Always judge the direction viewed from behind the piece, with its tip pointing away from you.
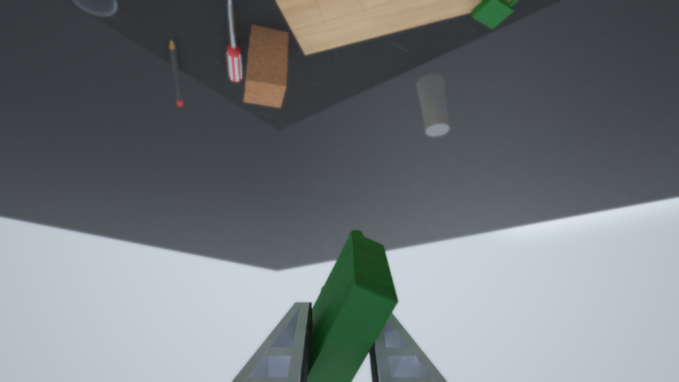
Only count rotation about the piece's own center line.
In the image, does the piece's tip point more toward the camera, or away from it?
Away

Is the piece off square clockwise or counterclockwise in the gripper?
Clockwise
